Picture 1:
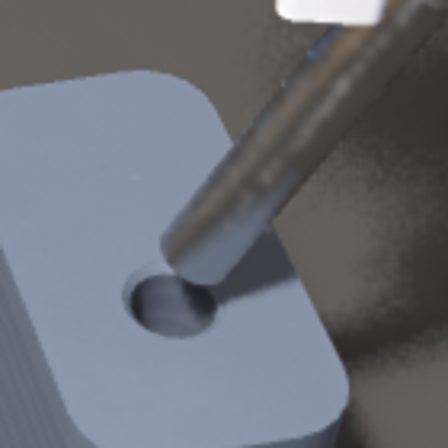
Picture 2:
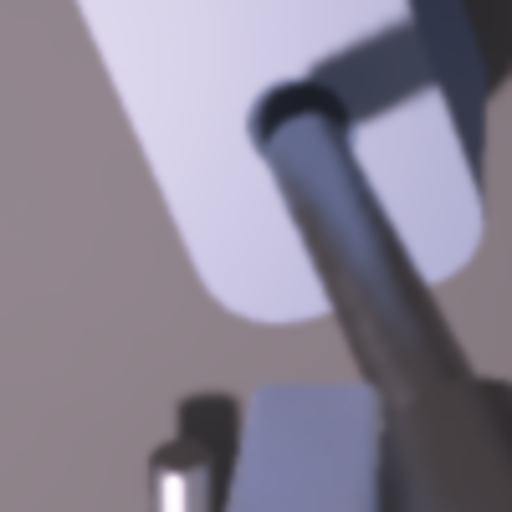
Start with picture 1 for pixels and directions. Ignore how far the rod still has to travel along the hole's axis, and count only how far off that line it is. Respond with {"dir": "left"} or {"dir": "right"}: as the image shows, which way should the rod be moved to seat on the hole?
{"dir": "left"}
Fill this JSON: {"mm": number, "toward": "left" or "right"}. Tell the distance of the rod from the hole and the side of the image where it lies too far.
{"mm": 1, "toward": "right"}
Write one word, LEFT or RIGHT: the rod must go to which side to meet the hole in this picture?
LEFT
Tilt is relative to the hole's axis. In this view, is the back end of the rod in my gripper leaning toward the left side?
No
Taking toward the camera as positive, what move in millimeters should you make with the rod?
1 mm
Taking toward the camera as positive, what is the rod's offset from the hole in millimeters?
-1 mm
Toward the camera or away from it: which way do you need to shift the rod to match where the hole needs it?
Toward
